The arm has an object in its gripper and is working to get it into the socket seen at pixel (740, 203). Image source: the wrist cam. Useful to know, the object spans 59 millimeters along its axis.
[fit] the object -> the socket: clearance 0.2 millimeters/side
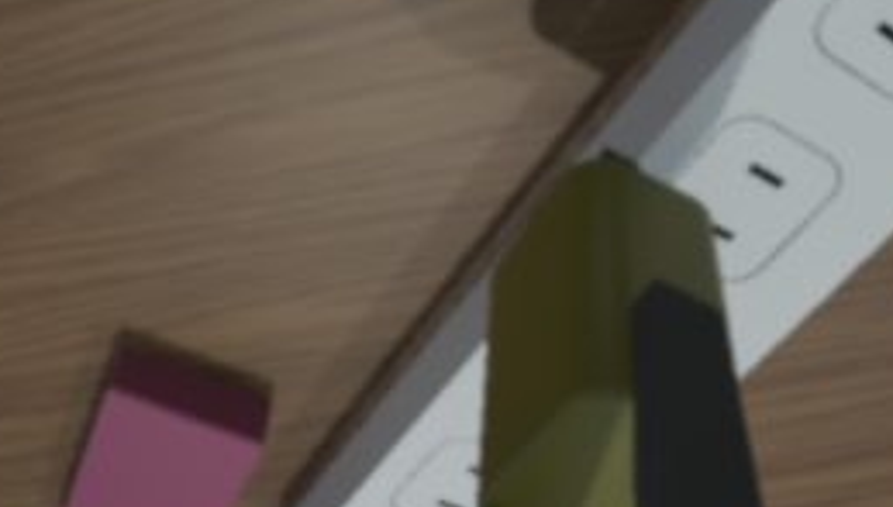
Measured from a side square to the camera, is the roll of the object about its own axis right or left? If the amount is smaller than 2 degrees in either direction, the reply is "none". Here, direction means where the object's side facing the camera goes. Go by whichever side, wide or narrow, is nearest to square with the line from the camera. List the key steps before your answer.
Across its tip, its midline runs from (579, 177) to (614, 195)
Square to the camera, that would run from (576, 187) to (617, 185)
So it's rolled about 34° right
Answer: right
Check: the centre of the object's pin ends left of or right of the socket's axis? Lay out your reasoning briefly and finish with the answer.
Tip at (597, 186), socket at (740, 203)
Gap along the axis ≈ 0.3 mm
Pushed straight in, it lands at (596, 185)
Its miss has a component of 139.5 px left
Scale that way ≈ 6.46 px/mm
Offset = 139.5 / 6.46 = 21.6 mm
Answer: left
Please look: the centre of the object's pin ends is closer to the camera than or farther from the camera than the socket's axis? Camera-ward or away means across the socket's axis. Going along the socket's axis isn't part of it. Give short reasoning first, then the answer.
Tip at (597, 186), socket at (740, 203)
Gap along the axis ≈ 0.3 mm
Pushed straight in, it lands at (596, 185)
Its miss has a component of 40.4 px closer to the camera
Scale that way ≈ 5.1 px/mm
Offset = 40.4 / 5.1 = 7.9 mm
Answer: closer
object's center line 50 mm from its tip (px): (607, 436)
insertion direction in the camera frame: [-0.04, -0.63, 0.77]
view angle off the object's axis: 37 degrees
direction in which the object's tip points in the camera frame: [-0.02, -0.63, 0.78]
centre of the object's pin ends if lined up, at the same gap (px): (741, 204)
